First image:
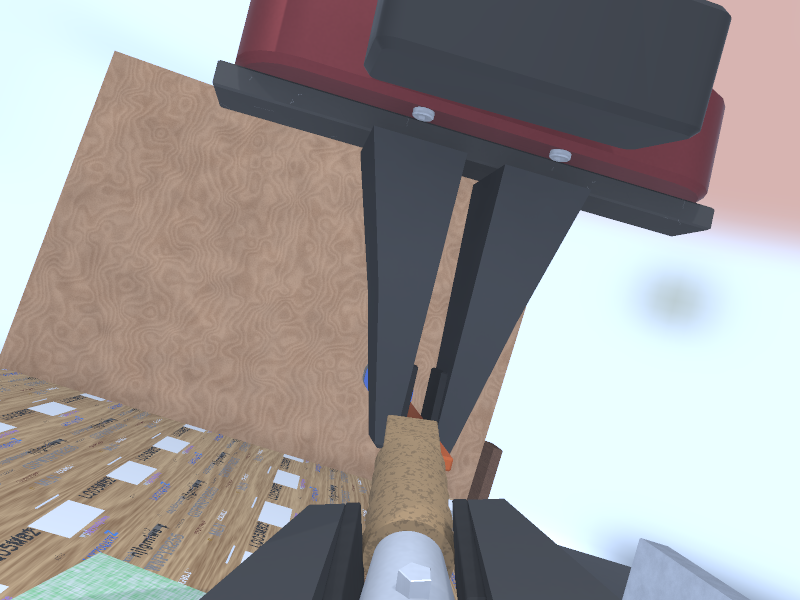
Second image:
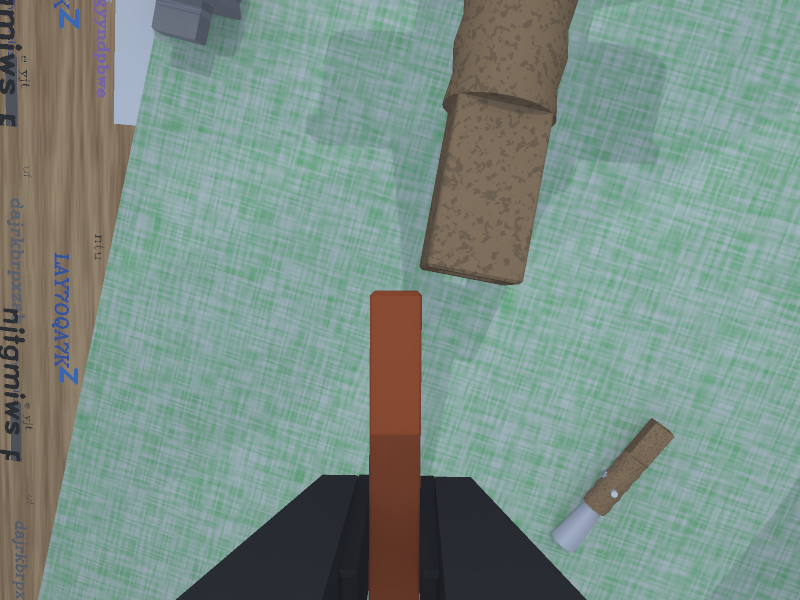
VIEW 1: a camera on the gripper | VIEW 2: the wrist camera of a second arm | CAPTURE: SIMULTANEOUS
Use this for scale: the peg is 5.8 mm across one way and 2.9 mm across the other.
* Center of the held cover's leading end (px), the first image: (410, 434)
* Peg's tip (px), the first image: (439, 463)
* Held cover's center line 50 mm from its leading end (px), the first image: (408, 578)
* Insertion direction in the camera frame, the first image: [-0.17, -0.08, 0.98]
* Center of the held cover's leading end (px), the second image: (468, 276)
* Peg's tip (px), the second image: (396, 290)
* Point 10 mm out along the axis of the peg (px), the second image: (396, 201)
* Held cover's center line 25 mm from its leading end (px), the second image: (512, 41)
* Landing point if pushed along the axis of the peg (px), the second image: (468, 293)
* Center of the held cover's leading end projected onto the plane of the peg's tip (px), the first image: (408, 431)
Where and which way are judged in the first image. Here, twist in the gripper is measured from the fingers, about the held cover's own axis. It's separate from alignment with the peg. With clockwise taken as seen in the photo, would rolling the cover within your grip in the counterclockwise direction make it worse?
No
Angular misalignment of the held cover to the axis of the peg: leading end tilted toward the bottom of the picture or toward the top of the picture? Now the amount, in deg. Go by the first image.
Up, 2 deg
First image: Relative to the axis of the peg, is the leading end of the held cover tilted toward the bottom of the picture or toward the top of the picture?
Up
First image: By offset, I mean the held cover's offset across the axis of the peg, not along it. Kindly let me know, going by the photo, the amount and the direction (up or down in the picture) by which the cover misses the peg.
Up, 7 mm
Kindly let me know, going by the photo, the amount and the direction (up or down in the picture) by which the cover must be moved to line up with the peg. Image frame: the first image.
Down, 7 mm
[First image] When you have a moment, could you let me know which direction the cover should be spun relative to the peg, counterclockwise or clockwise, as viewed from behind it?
Clockwise
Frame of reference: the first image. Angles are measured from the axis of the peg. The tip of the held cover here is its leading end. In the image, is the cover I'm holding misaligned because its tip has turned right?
Yes
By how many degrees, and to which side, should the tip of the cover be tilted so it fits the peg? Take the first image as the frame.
11° to the left
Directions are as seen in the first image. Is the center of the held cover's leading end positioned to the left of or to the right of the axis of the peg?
Left
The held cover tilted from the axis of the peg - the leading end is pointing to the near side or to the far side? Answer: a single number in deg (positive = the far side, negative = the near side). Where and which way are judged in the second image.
-5
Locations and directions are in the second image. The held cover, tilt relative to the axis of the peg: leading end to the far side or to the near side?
Near side
